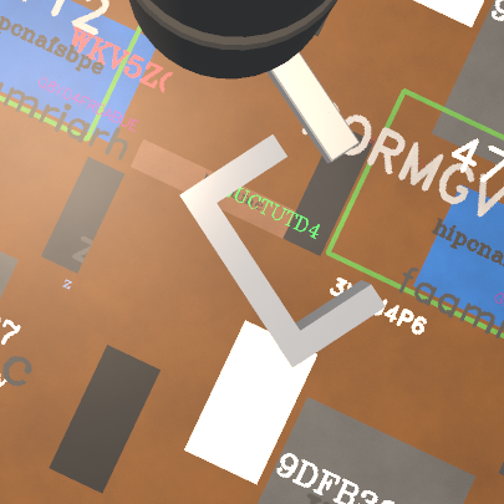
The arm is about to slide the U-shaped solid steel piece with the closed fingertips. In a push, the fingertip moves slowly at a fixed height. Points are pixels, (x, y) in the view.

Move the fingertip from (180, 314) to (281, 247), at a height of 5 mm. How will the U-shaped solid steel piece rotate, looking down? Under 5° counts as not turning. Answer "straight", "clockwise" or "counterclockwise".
straight

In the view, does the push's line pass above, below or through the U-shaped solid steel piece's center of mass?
Through it

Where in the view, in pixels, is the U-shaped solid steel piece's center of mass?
(266, 258)
